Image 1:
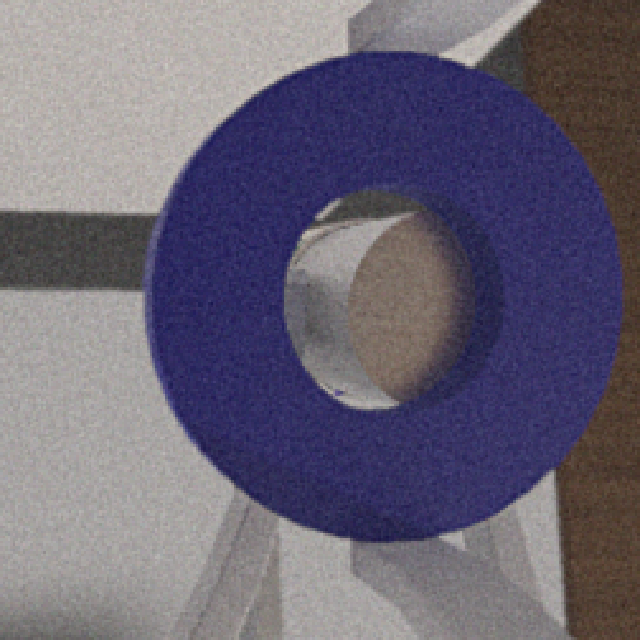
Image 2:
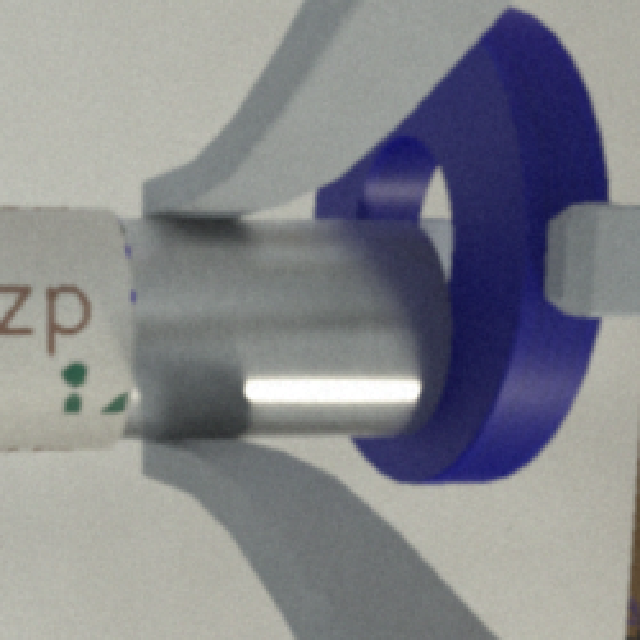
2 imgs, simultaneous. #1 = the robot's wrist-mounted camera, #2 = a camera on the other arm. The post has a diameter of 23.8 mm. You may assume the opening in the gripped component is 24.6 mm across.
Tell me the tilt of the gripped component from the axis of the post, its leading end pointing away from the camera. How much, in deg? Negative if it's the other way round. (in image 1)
0
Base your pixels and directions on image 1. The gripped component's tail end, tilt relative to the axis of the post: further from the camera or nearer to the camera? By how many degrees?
0 degrees
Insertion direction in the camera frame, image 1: [-0.20, -0.06, 0.98]
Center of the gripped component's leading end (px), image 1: (373, 300)
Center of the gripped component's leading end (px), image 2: (397, 248)
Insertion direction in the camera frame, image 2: [-0.99, 0.01, -0.16]
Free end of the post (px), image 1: (447, 311)
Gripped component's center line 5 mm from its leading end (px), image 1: (387, 300)
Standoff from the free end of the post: 0.2 mm
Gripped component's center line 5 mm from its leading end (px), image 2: (440, 248)
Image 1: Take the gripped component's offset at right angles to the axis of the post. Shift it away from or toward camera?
Away
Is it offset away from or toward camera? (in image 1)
Toward
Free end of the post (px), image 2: (399, 328)
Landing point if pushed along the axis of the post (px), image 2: (396, 248)
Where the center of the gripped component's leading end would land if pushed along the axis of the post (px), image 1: (373, 300)
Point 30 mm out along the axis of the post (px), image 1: (564, 313)
